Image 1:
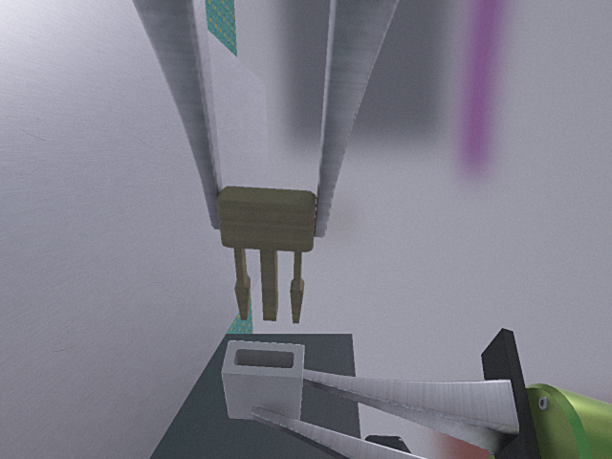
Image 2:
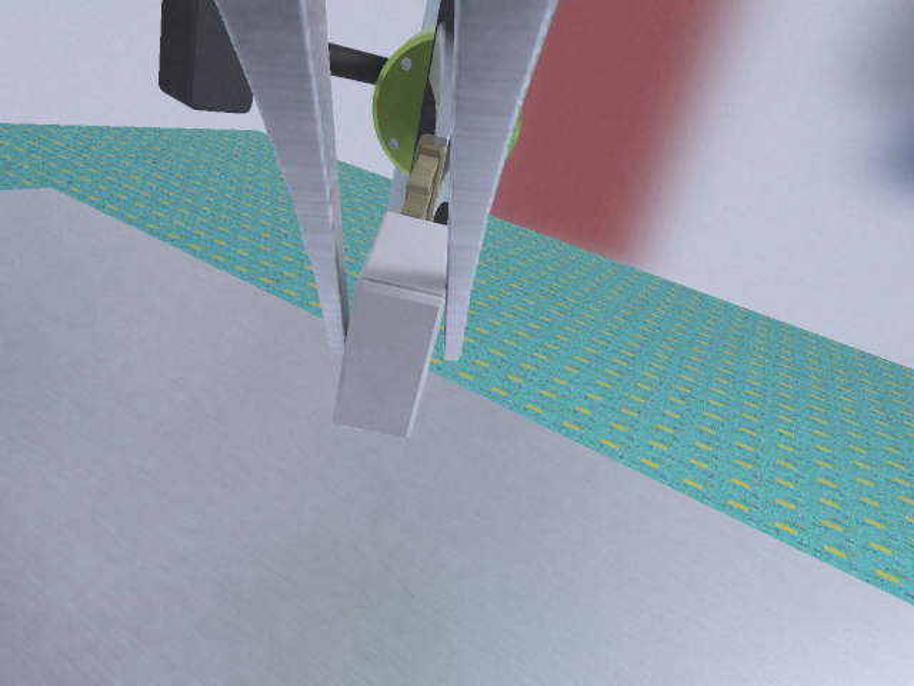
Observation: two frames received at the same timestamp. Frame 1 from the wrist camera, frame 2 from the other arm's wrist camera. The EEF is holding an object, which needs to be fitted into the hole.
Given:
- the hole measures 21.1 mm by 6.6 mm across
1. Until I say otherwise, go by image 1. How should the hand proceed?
Shift the object 3 mm to the left and 2 mm further from the camera. Then guide it straight in.
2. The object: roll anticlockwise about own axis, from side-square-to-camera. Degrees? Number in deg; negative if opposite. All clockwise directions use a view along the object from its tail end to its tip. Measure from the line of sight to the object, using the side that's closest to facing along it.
-9
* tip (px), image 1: [270, 315]
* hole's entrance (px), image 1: [264, 358]
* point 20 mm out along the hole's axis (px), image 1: [262, 323]
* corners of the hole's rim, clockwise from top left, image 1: [236, 348], [294, 352], [293, 368], [233, 365]
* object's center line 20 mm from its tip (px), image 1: [269, 267]
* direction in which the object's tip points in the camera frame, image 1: [-0.04, 0.80, 0.60]
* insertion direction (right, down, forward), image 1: [-0.05, 0.78, 0.63]
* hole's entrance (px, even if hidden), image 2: [405, 281]
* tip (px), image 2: [410, 220]
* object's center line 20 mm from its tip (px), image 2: [419, 196]
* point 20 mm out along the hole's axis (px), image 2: [413, 244]
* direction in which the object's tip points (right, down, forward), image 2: [-0.04, 0.50, -0.87]
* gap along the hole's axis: 27 mm
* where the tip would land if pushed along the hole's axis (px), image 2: [398, 266]
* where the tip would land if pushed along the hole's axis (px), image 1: [271, 363]
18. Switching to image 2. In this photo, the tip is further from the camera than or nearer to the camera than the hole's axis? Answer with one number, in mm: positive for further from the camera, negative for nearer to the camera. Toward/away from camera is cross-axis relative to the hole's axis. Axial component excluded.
-3
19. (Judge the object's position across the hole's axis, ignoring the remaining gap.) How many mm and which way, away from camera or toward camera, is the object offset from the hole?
3 mm toward the camera.
